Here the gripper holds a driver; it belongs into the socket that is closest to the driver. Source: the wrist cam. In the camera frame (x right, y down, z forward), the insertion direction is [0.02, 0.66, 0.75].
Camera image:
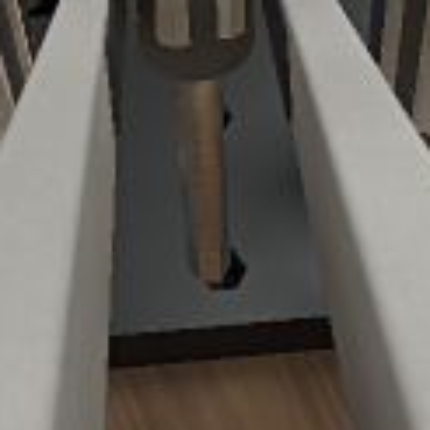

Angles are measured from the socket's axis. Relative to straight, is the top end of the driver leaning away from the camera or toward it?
It leans 7 degrees away from the camera.
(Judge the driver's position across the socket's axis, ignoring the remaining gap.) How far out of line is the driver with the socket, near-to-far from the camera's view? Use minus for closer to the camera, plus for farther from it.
-8.8 mm
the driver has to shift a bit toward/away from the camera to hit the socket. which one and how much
away, 8.8 mm
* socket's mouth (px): [223, 269]
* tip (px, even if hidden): [209, 267]
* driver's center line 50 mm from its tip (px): [196, 51]
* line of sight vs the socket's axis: 28 degrees
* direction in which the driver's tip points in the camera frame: [0.02, 0.75, 0.66]
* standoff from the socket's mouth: 17.7 mm
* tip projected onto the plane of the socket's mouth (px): [213, 316]
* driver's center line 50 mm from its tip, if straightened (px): [194, 88]
